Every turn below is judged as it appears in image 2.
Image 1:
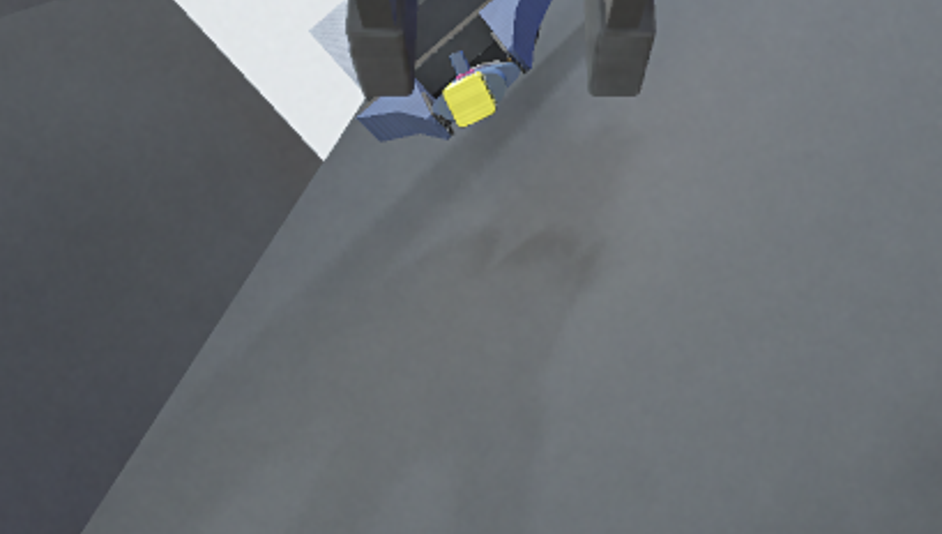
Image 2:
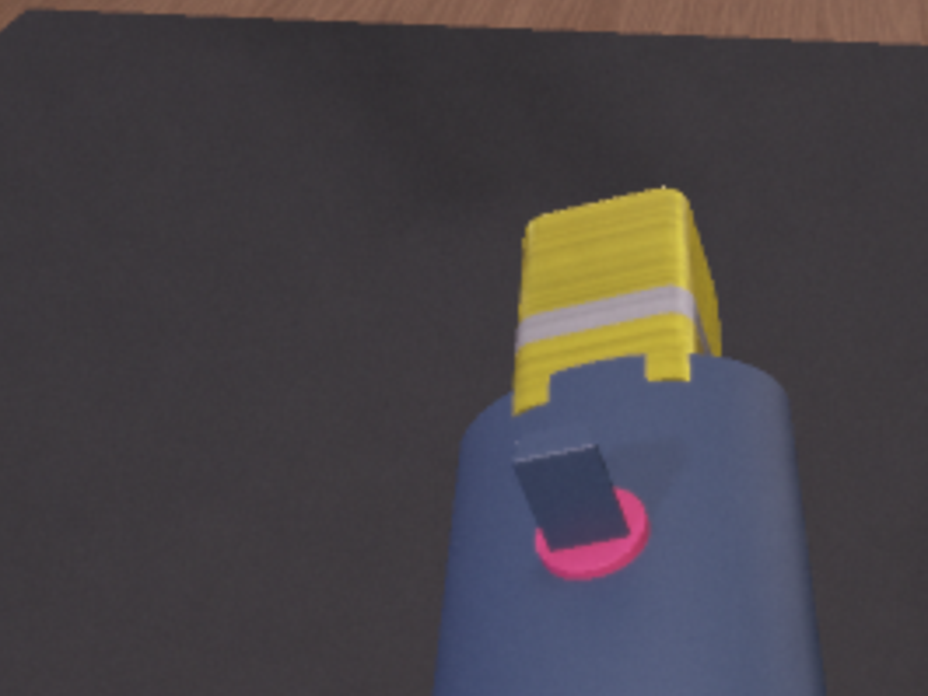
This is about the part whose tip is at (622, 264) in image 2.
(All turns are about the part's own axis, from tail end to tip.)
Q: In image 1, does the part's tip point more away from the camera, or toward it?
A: toward
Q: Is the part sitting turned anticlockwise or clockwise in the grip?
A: anticlockwise
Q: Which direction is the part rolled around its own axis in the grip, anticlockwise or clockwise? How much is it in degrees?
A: 15° anticlockwise
